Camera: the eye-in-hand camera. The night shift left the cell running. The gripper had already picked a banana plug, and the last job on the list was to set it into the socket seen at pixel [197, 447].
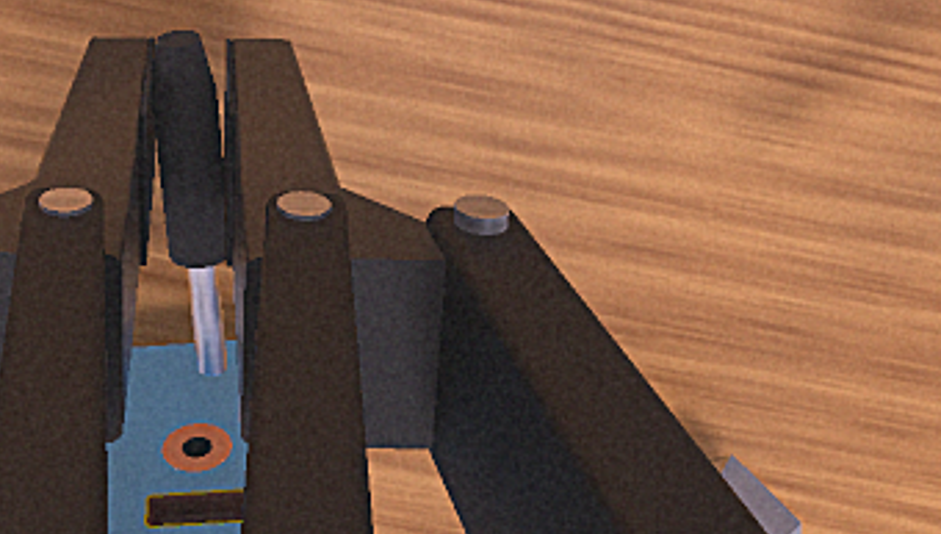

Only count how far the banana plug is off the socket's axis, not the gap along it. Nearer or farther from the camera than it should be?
nearer
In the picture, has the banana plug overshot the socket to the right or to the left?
It has overshot to the right.
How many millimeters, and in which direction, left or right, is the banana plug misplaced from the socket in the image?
3 mm, right
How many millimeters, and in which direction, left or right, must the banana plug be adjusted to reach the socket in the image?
3 mm, left
